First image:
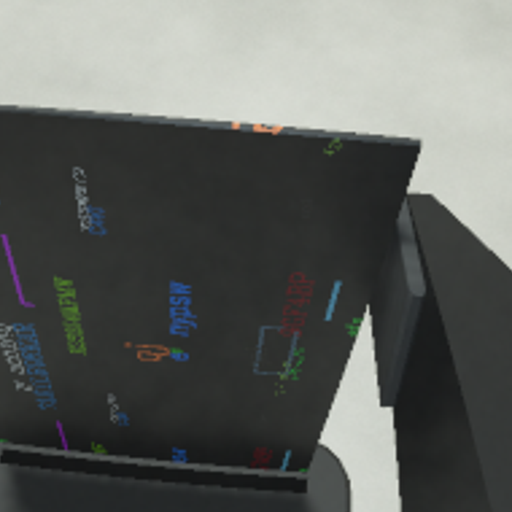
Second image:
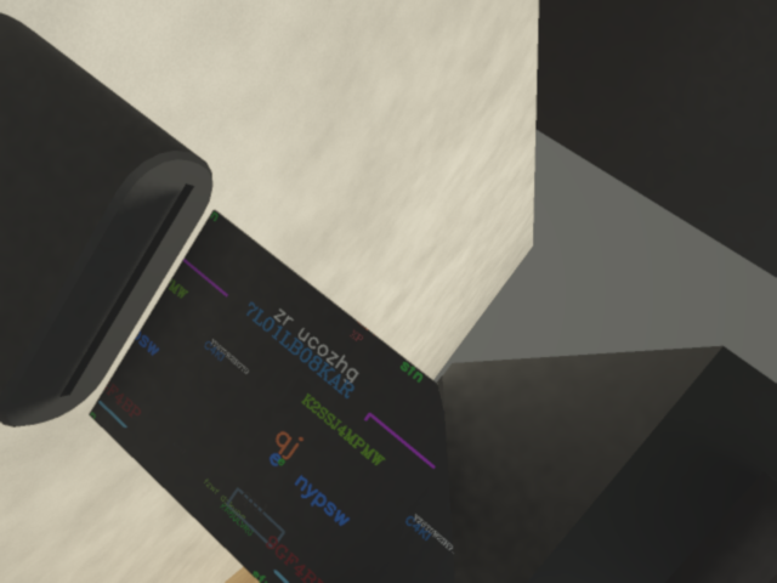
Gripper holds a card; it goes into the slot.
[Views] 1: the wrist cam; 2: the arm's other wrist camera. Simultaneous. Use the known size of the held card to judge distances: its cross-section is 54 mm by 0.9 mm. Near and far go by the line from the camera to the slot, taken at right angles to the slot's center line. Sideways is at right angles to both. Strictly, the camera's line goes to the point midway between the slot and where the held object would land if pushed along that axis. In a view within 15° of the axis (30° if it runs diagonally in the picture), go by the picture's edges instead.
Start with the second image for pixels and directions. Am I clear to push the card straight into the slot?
Yes. It's lined up and straight, so push it straight in.
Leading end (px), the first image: [150, 457]
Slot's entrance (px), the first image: [152, 473]
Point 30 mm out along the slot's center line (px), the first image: [146, 406]
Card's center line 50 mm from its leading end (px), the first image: [139, 314]
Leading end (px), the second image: [149, 315]
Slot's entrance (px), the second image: [125, 294]
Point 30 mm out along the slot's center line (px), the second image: [223, 381]
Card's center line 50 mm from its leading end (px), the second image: [326, 471]
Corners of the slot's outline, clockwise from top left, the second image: [185, 183], [194, 185], [70, 395], [59, 397]
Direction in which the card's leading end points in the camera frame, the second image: [-0.78, -0.59, 0.24]
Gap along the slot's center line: 7.5 mm
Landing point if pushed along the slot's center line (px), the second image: [125, 294]
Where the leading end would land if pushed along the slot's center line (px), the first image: [152, 472]
